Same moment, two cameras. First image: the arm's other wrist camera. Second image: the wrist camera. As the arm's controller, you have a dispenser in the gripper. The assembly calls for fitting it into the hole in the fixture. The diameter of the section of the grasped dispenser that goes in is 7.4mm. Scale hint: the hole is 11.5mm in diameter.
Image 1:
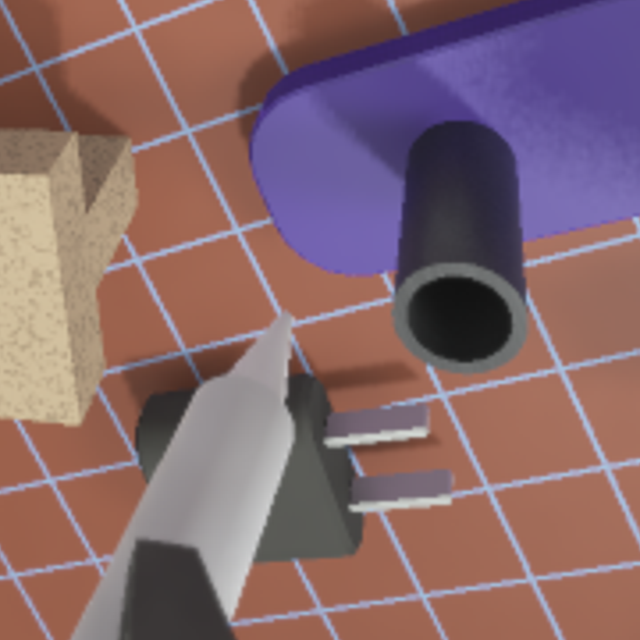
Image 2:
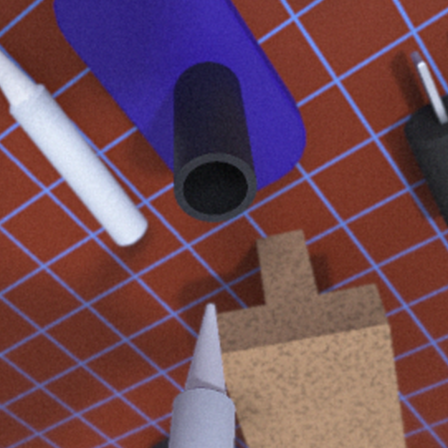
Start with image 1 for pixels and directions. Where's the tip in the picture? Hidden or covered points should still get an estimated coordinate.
(285, 317)

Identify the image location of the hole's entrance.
(459, 319)

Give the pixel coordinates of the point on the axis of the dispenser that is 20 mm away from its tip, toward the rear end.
(244, 415)

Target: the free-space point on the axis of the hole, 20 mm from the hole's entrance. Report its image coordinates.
(457, 433)

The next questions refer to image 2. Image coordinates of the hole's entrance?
(215, 188)

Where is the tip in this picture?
(210, 306)

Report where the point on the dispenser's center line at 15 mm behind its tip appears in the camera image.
(206, 373)

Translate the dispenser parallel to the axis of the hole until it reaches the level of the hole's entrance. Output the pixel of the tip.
(208, 269)

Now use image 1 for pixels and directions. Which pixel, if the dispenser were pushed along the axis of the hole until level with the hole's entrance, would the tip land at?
(297, 266)

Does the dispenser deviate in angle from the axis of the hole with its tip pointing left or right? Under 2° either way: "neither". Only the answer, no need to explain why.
Right

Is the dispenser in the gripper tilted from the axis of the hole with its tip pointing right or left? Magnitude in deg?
4.2° right

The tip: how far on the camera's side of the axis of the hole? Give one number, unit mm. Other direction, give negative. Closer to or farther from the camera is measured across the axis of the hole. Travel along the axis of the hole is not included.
+3.2

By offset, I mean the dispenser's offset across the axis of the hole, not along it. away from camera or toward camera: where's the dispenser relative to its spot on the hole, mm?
toward camera, 3.2 mm

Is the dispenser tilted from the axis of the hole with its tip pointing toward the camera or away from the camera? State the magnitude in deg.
5.8° away

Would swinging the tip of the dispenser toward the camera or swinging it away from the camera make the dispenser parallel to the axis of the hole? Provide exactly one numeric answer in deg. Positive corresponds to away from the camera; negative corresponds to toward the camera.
-5.8

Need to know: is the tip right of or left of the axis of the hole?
Left

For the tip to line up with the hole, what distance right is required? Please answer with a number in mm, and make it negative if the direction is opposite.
+18.4

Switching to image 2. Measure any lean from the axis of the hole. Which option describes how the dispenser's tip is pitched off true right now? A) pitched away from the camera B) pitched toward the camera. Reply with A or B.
B
